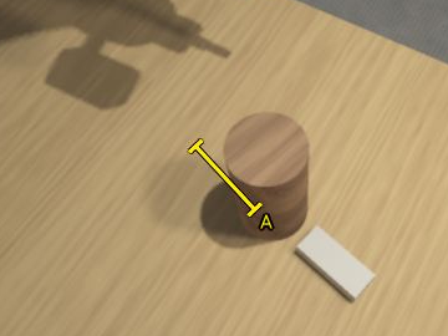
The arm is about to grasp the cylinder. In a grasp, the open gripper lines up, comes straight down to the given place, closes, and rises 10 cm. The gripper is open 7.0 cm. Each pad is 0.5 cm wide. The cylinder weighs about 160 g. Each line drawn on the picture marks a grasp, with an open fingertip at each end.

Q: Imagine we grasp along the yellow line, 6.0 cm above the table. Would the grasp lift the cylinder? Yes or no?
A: No
